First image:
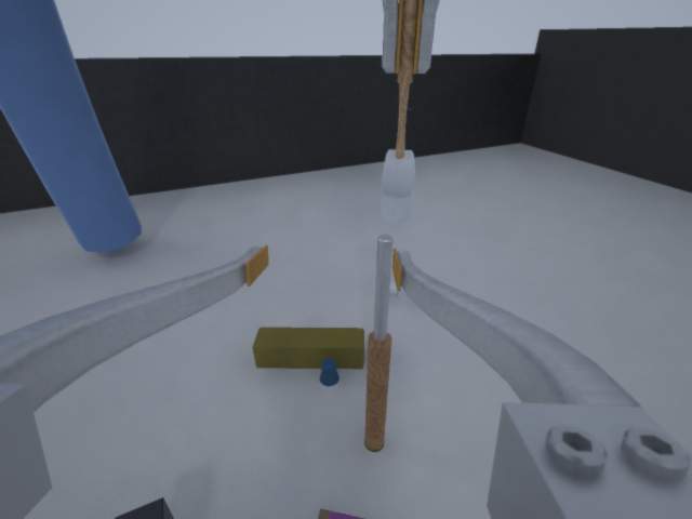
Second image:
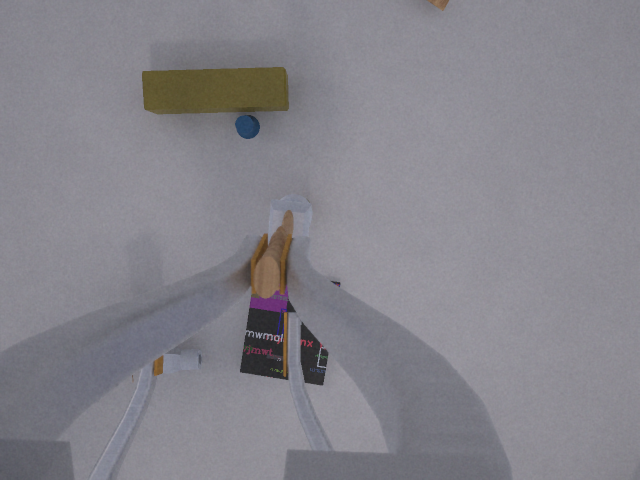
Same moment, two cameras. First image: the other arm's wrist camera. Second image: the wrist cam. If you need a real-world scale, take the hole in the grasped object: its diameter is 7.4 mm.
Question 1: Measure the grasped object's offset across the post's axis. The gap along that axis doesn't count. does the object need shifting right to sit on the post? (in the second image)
no
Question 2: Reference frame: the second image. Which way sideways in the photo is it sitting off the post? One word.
right
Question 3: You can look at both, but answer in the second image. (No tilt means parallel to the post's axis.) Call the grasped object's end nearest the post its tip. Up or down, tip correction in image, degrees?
Down 5.2°
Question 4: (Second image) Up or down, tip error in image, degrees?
Up 5.2°
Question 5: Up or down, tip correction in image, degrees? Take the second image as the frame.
Down 5.2°
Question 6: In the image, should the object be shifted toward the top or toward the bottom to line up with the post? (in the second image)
Toward the bottom
